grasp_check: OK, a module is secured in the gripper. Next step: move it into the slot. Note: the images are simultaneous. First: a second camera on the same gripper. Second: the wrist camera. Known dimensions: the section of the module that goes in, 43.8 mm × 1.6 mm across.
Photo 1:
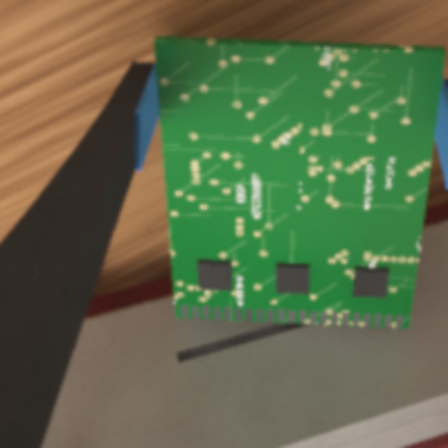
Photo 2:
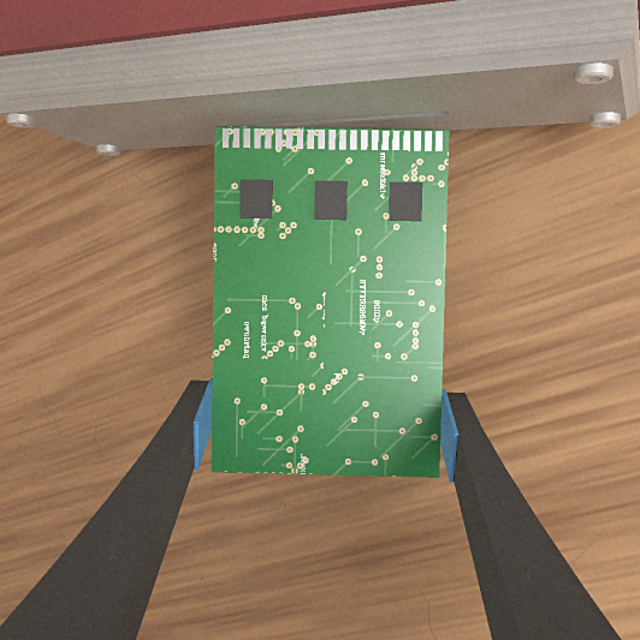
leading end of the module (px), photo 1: (292, 320)
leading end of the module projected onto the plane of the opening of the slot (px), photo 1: (292, 324)
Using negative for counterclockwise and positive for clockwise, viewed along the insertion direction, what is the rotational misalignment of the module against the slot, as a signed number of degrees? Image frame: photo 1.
+21.7°
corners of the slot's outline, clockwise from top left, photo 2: (226, 126), (447, 111), (450, 114), (231, 129)
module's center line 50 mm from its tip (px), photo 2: (326, 391)
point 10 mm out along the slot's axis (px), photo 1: (292, 293)
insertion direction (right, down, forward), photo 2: [0.04, -1.00, 0.00]
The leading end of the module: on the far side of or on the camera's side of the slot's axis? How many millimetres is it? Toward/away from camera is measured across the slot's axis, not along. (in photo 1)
0.0 mm
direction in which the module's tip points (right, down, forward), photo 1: [-0.01, 0.82, 0.57]
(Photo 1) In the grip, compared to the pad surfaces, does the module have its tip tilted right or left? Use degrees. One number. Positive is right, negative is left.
1.5
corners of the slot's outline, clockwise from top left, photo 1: (175, 352), (396, 289), (400, 298), (178, 362)
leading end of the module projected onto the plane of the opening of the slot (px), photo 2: (332, 120)
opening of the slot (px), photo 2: (332, 120)
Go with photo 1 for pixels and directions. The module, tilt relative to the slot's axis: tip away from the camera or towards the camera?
towards
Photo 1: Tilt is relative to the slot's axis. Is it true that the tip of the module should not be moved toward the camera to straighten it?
Yes
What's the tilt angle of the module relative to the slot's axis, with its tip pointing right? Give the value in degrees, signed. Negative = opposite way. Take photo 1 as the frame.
0.9
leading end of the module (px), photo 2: (331, 128)
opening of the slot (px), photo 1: (291, 324)
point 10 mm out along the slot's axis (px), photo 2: (330, 173)
